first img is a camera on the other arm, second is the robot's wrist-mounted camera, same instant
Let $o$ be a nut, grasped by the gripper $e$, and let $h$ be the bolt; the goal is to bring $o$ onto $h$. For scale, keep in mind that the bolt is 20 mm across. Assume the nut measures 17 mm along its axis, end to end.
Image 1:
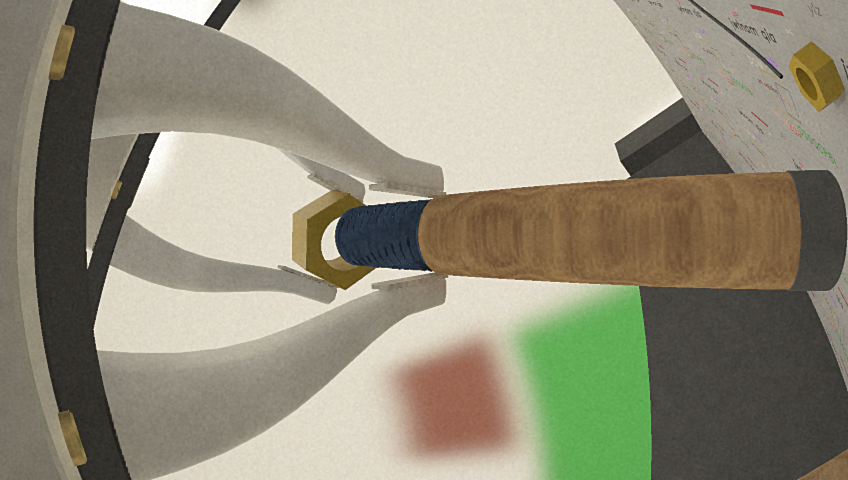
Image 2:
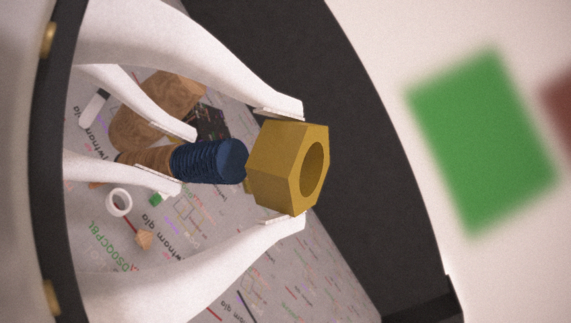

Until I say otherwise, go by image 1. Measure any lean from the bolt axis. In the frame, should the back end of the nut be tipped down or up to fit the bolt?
down
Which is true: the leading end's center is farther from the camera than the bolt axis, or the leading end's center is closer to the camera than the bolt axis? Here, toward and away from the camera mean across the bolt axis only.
Farther
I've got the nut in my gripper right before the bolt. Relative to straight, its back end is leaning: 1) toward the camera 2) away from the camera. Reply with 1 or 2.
2
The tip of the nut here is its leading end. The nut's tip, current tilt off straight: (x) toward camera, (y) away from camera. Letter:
x
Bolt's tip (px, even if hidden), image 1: (357, 236)
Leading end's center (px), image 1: (347, 243)
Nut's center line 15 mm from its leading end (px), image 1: (331, 236)
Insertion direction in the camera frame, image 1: [0.74, 0.00, -0.67]
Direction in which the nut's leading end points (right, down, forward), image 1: [0.60, 0.18, -0.78]
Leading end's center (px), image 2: (273, 160)
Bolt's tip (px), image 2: (235, 161)
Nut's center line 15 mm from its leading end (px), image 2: (307, 168)
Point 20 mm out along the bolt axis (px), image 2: (274, 159)
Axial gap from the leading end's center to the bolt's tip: 14.4 mm
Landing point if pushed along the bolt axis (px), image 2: (246, 161)
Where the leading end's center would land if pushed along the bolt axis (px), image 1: (371, 243)
